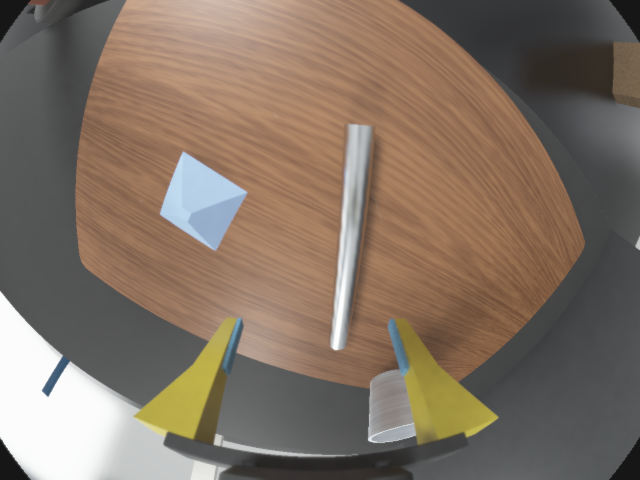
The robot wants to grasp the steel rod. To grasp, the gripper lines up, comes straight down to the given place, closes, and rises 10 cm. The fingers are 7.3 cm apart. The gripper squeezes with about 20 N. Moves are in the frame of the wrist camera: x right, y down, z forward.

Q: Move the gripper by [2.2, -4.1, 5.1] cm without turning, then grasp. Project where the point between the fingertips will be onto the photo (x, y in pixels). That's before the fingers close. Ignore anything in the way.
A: [348, 240]

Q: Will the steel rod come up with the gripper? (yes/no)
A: yes

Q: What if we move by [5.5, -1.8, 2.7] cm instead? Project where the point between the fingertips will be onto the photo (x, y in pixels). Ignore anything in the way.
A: [406, 276]

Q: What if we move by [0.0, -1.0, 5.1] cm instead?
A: [317, 284]

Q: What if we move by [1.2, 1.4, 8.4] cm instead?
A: [331, 304]

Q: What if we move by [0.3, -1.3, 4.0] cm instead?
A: [321, 284]

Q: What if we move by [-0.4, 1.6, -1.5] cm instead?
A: [307, 367]

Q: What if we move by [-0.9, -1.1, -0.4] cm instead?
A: [296, 304]

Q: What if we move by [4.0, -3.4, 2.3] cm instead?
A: [385, 253]

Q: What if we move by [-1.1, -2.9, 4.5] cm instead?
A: [299, 258]
